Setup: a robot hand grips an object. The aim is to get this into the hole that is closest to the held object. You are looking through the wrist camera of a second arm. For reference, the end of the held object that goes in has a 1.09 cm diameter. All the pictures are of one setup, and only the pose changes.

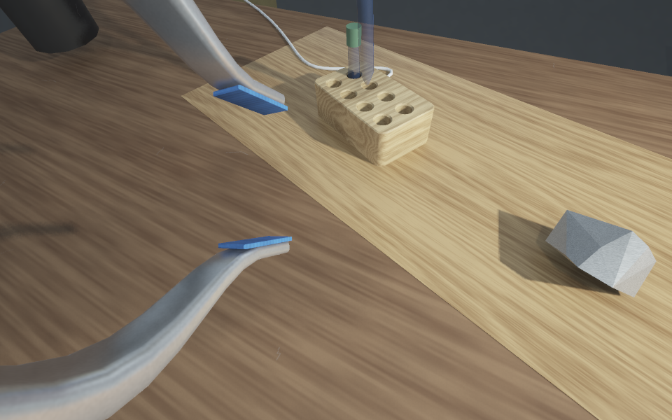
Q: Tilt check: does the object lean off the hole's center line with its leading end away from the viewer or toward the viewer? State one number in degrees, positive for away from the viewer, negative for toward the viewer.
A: -7

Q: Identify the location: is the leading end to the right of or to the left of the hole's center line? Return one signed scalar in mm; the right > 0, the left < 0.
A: 1.4

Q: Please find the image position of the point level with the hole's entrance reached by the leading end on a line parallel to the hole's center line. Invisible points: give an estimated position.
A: (366, 109)

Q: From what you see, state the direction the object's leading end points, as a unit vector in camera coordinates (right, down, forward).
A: [0.10, 0.70, 0.70]

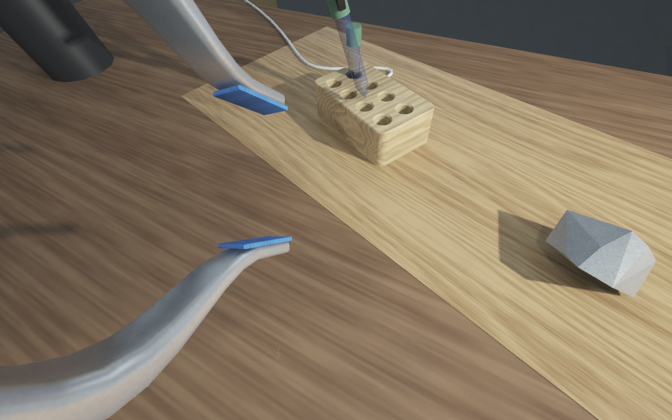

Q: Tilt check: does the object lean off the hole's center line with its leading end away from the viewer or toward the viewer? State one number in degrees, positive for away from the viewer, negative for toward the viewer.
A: -4

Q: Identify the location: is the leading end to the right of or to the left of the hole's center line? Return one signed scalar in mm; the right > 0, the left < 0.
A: 0.0

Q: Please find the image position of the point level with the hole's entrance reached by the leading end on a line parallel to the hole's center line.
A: (364, 106)

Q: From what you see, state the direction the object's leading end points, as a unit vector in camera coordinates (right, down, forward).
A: [0.33, 0.64, 0.69]

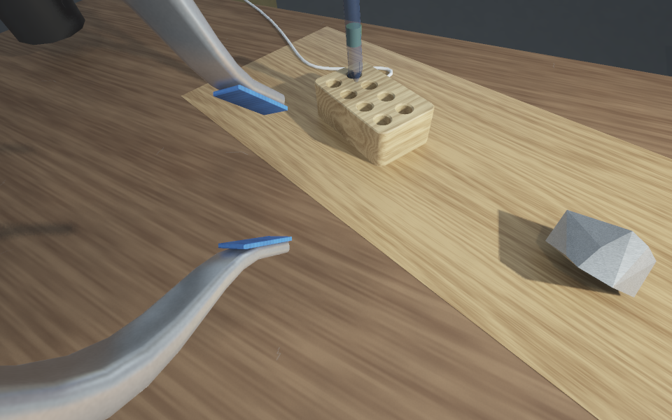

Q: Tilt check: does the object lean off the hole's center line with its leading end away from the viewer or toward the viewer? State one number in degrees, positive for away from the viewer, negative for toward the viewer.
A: -5

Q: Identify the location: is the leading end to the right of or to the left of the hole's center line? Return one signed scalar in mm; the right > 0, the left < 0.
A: -7.2

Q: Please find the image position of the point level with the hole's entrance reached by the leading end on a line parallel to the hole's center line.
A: (356, 108)

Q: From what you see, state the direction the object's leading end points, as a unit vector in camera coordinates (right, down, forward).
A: [0.11, 0.68, 0.72]

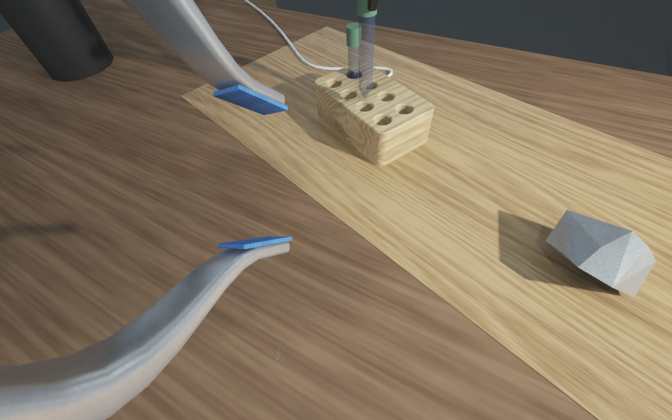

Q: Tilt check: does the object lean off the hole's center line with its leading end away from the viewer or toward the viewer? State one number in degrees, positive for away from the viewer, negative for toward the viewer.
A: 0

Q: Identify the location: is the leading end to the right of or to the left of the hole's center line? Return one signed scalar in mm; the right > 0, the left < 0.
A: 0.0

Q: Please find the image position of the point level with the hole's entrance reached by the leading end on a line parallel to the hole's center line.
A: (364, 106)

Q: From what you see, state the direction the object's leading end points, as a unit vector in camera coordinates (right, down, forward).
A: [0.05, 0.61, 0.79]

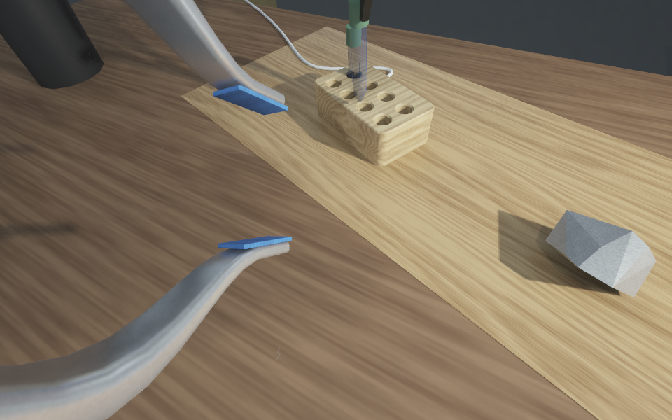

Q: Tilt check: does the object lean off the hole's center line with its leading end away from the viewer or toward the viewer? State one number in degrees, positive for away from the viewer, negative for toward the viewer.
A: 6

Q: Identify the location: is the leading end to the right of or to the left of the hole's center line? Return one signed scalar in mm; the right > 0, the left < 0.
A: -4.4

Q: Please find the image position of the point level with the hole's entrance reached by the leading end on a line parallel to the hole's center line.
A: (359, 107)

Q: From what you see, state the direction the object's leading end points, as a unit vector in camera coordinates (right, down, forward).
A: [0.07, 0.53, 0.85]

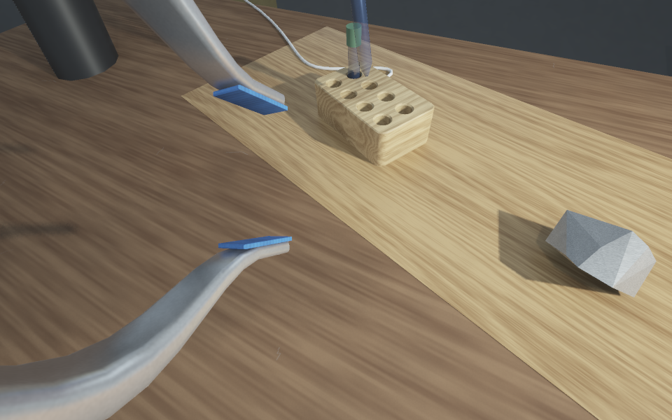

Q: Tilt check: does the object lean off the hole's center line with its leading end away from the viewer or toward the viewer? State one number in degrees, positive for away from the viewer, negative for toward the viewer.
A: -19

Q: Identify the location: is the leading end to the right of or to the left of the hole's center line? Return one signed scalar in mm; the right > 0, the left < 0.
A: 0.9

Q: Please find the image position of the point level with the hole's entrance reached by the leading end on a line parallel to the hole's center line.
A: (366, 100)

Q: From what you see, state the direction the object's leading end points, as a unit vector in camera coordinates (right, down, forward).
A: [0.17, 0.83, 0.53]

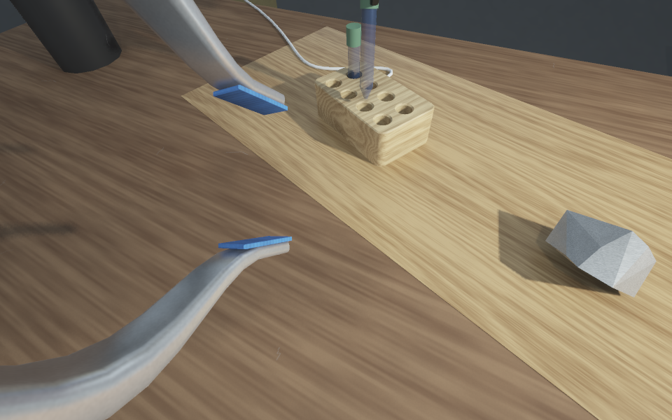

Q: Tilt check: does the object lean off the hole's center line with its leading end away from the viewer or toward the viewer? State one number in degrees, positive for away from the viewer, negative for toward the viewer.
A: -18

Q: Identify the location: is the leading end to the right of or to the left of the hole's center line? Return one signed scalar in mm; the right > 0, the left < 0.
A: 0.7

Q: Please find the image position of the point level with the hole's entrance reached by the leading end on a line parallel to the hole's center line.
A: (365, 107)

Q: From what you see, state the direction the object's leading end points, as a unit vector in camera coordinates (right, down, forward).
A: [0.01, 0.83, 0.56]

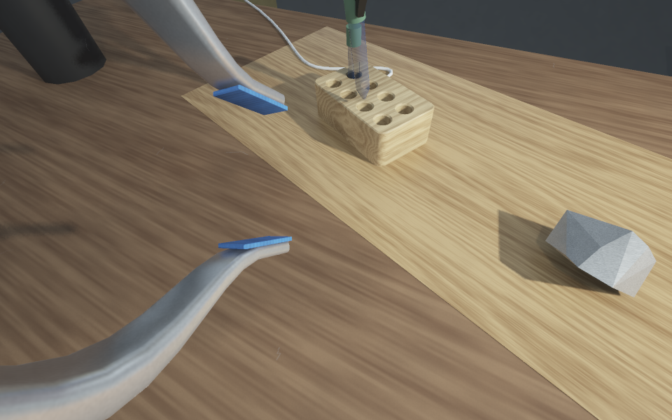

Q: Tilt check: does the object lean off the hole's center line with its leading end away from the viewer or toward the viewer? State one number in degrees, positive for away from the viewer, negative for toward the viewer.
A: 4

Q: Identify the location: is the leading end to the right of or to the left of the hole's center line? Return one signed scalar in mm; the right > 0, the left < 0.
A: -0.8

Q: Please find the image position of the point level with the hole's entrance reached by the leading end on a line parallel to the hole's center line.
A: (363, 107)

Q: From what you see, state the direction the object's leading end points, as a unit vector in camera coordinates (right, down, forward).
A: [0.16, 0.55, 0.82]
